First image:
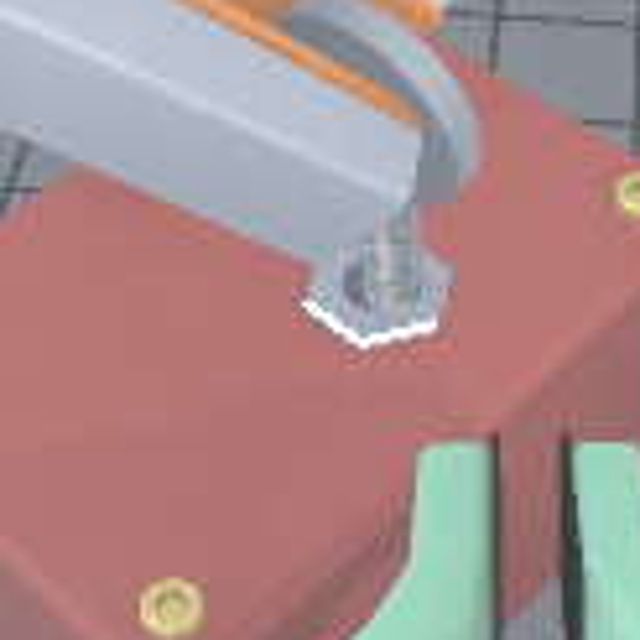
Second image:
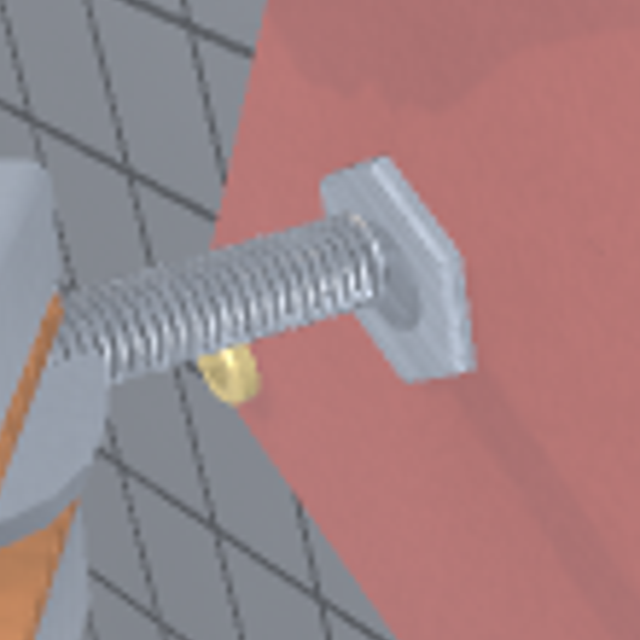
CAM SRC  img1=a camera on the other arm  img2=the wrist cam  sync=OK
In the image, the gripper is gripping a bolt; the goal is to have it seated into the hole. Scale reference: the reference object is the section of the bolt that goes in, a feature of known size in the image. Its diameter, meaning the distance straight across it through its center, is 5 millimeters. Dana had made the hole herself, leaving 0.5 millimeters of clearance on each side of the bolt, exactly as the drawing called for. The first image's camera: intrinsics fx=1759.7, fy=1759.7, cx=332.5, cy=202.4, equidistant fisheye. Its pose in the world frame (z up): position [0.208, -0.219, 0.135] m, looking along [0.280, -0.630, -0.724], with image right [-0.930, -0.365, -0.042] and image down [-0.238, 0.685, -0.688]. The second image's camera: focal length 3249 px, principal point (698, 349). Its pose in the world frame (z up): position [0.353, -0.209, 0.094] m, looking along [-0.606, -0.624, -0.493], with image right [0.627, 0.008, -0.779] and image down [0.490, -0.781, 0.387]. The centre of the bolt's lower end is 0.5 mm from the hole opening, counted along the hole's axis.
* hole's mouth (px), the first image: (378, 282)
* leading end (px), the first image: (393, 288)
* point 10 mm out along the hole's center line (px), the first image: (375, 199)
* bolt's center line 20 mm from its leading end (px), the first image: (378, 138)
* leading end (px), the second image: (360, 257)
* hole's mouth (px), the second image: (386, 277)
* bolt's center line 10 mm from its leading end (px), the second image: (186, 310)
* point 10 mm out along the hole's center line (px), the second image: (214, 354)
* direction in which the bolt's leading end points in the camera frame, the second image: [0.78, -0.27, 0.57]
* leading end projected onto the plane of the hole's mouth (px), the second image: (368, 254)
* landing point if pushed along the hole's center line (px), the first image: (393, 291)
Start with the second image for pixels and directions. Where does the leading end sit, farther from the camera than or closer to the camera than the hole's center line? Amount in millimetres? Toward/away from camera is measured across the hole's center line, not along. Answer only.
0.8 mm farther
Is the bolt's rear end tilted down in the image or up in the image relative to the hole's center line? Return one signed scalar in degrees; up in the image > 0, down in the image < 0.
6.5
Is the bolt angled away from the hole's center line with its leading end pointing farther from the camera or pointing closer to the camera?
farther
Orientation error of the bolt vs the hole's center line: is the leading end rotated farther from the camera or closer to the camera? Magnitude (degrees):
5.0° farther
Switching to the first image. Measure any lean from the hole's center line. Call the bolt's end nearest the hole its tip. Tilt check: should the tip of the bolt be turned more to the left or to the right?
left
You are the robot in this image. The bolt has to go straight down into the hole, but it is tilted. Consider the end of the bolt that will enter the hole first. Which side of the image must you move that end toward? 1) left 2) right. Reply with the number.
1
